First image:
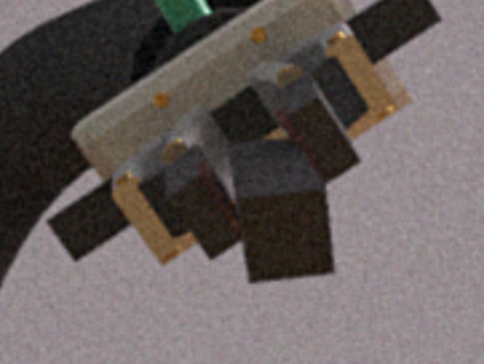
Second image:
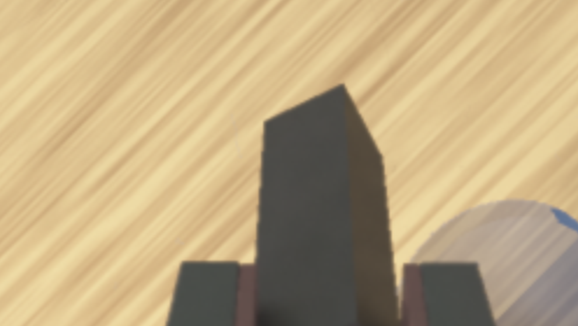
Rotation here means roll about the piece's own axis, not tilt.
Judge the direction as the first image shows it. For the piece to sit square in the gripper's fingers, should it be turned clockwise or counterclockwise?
counterclockwise
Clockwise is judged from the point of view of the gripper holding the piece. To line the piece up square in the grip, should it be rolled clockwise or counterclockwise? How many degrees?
27° clockwise
